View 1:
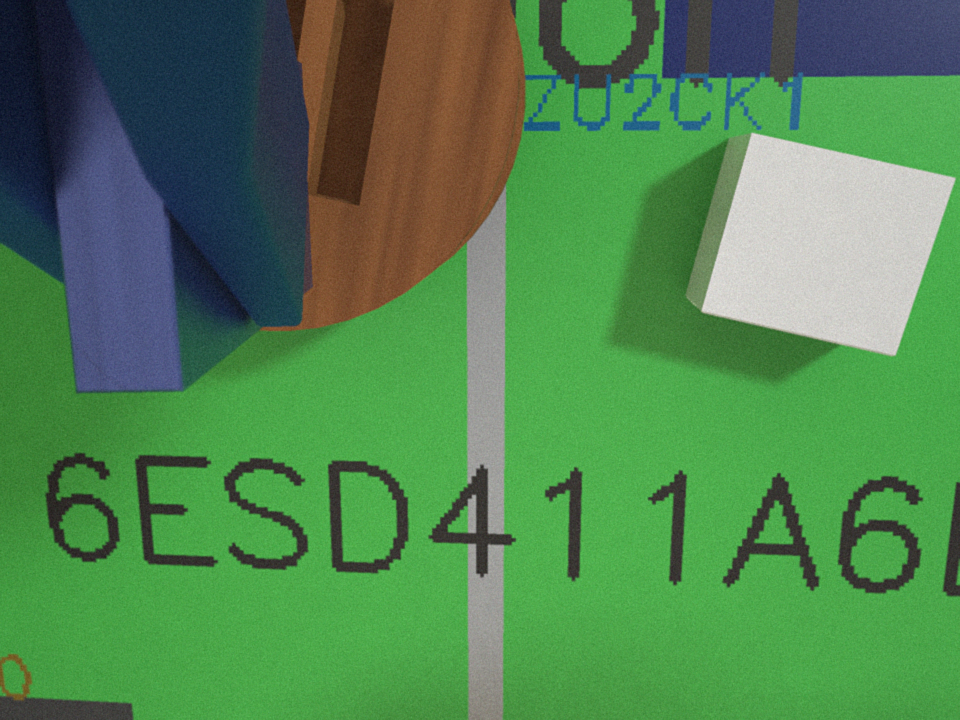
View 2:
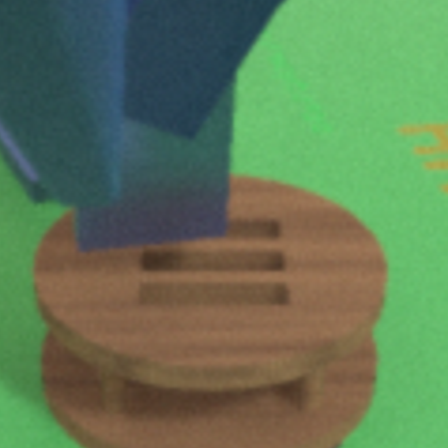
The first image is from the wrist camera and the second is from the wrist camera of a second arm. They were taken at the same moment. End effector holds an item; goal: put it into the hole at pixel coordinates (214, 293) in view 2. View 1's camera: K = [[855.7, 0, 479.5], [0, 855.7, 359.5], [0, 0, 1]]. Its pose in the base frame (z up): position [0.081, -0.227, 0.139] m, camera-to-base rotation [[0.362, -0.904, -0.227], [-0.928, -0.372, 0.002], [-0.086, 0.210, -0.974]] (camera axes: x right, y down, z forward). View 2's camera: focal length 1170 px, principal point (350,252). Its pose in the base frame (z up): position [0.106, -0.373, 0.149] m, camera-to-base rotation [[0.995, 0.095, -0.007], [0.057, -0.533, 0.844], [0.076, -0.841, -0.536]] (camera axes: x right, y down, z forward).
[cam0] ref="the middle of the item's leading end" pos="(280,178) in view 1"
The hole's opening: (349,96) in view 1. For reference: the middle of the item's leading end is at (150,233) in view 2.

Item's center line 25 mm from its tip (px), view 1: (227,178)
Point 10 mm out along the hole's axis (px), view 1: (329,88)
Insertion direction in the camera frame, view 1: [0.09, -0.21, 0.97]
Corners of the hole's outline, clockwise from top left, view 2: (140,282), (286,282), (289,305), (138,305)
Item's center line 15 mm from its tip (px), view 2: (151,165)
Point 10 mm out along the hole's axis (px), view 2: (214,247)
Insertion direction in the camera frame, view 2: [-0.08, 0.84, 0.54]
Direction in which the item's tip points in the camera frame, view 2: [-0.12, 0.77, 0.63]
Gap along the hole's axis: 10.1 mm
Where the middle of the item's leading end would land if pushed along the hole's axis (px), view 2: (151,280)
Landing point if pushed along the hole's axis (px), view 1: (304,178)

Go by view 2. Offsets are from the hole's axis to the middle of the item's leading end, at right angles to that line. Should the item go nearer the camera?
Yes

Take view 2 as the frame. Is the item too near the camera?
No

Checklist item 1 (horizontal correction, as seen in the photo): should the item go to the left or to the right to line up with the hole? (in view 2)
Right

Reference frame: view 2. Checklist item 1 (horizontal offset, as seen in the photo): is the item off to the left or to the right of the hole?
Left

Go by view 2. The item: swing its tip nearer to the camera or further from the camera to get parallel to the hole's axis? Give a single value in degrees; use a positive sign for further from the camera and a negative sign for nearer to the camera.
-7

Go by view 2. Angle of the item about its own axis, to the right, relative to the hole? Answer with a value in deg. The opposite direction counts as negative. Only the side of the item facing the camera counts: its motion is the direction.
12

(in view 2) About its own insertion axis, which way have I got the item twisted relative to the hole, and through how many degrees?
Counterclockwise, through 12 degrees.

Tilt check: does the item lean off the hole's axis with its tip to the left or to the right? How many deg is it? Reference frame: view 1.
7° left
